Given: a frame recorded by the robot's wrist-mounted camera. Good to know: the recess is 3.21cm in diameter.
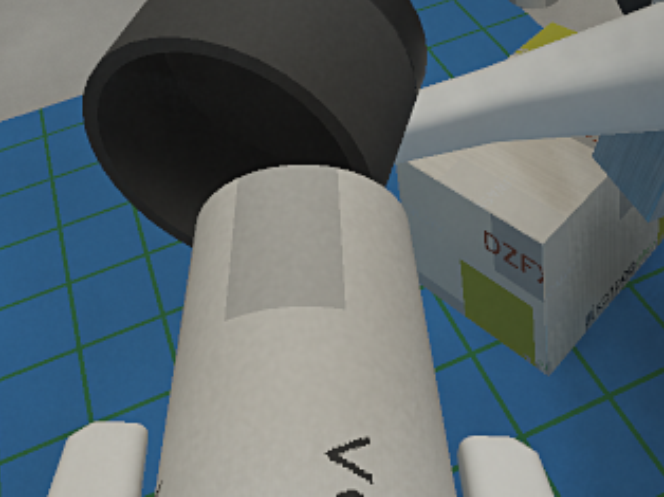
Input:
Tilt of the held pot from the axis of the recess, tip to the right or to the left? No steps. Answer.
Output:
Left
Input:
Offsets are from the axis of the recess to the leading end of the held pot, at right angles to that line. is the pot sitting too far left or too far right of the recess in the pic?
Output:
too far right
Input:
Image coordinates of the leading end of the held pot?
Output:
(302,234)
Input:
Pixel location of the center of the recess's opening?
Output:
(222,163)
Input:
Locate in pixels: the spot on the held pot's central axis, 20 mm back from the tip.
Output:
(304,436)
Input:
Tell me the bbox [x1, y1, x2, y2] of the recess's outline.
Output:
[98, 52, 357, 261]
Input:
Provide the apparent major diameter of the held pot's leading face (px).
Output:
213 px
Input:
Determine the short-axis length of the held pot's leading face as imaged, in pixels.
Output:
130 px
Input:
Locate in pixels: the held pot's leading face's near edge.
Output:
(335,167)
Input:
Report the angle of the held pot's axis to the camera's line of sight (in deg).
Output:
56°
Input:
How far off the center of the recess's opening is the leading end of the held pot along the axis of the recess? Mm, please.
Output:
5 mm
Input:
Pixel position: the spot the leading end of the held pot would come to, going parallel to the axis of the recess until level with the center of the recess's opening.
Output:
(319,194)
